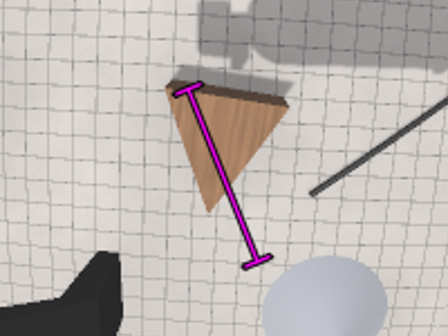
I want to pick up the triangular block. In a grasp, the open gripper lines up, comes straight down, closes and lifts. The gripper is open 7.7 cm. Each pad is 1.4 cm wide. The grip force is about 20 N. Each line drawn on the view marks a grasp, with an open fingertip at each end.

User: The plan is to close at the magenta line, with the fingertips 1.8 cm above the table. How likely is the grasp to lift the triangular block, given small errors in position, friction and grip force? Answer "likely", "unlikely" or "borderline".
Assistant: unlikely
